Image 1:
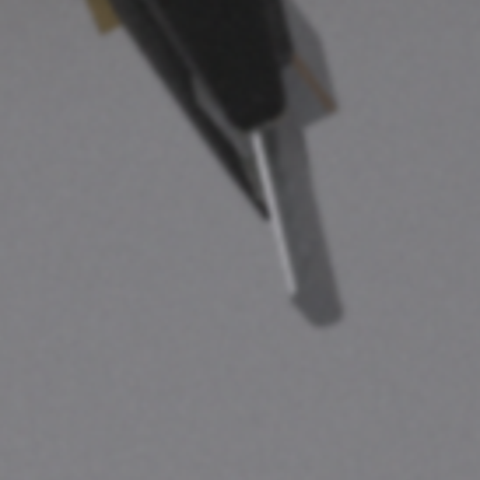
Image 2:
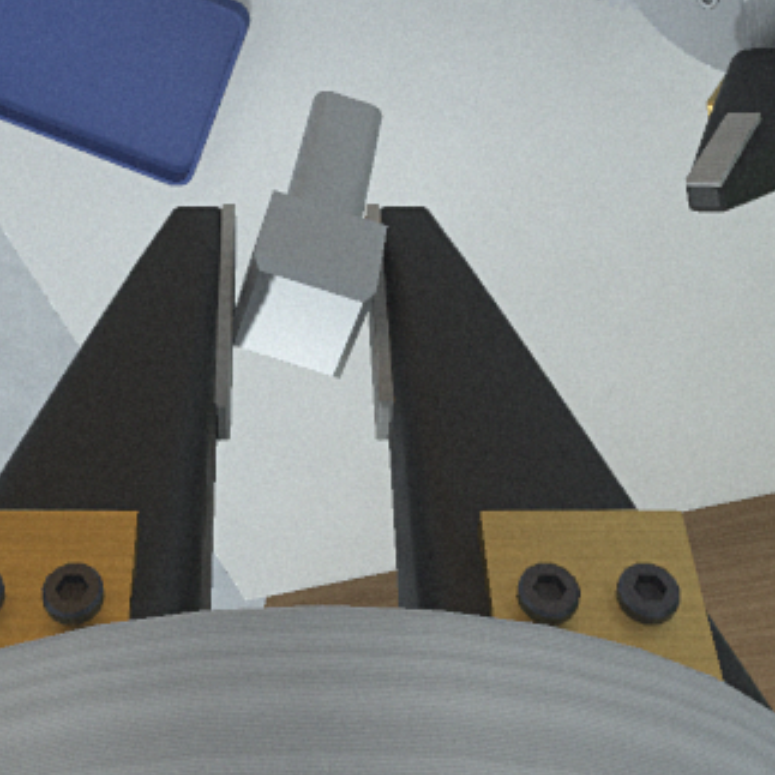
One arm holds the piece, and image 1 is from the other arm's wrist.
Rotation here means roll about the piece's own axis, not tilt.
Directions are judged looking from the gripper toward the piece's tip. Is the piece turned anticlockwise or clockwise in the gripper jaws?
Clockwise
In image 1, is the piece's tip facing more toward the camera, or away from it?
Toward
